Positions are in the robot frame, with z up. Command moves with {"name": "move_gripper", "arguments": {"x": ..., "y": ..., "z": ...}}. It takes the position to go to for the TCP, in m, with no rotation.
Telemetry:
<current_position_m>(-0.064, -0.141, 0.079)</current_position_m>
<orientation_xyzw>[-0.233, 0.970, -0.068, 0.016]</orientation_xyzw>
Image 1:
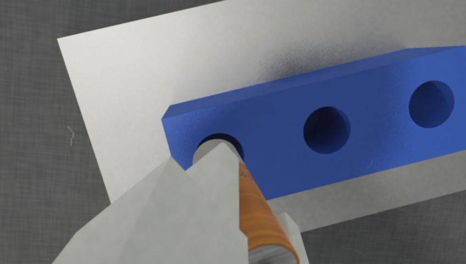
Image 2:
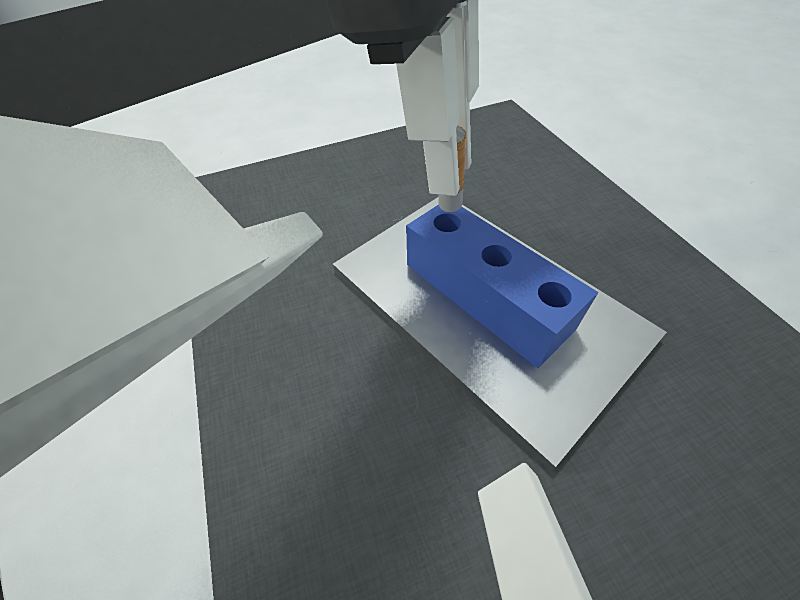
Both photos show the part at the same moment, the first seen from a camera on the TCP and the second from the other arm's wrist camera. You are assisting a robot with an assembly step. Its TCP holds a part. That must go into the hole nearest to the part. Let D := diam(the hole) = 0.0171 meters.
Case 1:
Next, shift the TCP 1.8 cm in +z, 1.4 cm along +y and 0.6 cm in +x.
{"name": "move_gripper", "arguments": {"x": -0.058, "y": -0.127, "z": 0.097}}
